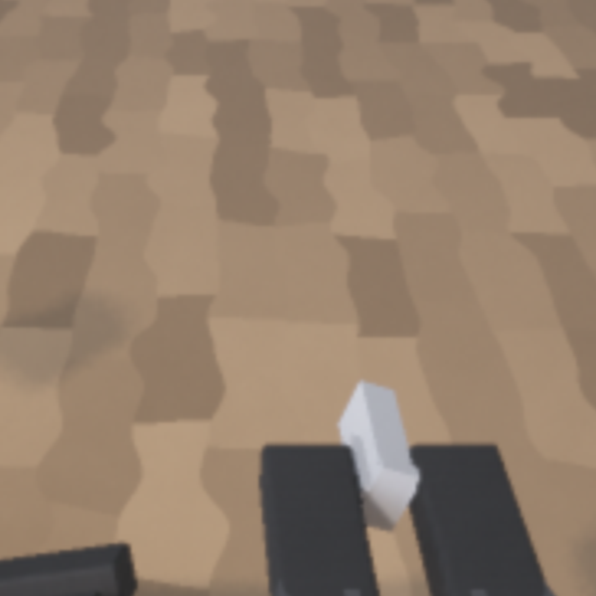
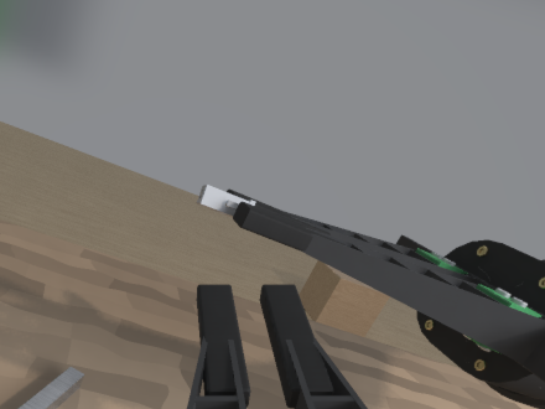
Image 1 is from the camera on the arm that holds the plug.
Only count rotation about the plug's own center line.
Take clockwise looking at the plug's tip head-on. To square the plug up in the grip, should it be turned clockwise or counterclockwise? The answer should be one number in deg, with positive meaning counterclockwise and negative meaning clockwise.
-18

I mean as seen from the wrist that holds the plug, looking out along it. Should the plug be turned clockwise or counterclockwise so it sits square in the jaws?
counterclockwise

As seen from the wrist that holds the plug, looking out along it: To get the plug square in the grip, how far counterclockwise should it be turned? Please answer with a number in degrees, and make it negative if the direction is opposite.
18

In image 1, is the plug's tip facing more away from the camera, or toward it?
away
